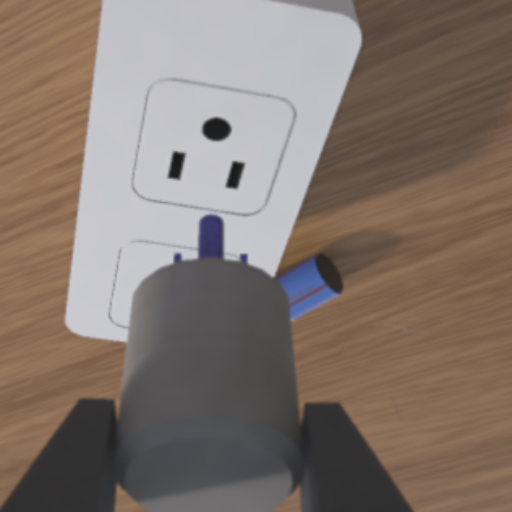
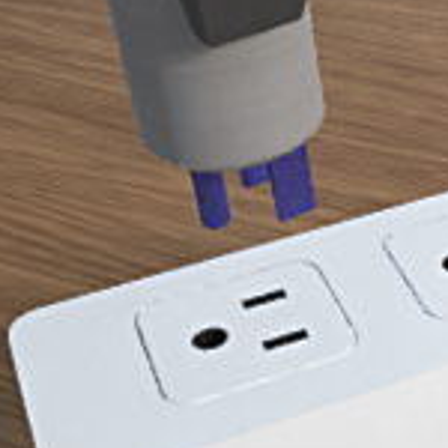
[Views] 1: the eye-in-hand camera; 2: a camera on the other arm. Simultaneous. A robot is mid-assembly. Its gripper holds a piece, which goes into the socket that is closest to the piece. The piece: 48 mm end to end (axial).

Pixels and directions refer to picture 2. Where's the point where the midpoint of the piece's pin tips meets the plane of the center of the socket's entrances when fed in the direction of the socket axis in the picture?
(270, 315)
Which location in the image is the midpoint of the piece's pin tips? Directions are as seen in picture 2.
(250, 209)
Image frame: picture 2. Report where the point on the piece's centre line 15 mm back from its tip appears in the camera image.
(235, 131)
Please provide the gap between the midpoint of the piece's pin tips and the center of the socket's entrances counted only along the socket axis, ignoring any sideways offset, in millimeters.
22
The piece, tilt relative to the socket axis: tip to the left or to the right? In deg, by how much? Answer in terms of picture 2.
0°
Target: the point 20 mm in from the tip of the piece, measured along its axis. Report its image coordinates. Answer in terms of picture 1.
(210, 326)
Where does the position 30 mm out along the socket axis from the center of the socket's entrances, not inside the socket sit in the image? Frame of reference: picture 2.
(214, 180)
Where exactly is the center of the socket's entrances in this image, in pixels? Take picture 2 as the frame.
(244, 328)
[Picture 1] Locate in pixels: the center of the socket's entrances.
(210, 151)
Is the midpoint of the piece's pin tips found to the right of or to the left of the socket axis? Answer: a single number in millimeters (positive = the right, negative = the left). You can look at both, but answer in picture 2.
+5
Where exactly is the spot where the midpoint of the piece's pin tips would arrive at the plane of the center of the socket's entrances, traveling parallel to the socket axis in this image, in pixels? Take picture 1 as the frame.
(212, 170)
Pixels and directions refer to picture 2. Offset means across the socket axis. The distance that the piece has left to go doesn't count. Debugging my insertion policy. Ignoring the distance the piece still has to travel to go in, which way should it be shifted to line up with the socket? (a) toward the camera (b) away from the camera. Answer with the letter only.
a
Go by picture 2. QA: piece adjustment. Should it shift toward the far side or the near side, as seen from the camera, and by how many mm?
Near side, 2 mm
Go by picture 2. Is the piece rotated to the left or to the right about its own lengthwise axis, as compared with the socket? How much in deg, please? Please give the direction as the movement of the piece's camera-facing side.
11° right
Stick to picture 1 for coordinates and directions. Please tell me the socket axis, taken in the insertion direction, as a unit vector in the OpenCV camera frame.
[0.02, -0.66, 0.75]
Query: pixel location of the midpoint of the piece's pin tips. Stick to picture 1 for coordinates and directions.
(211, 244)
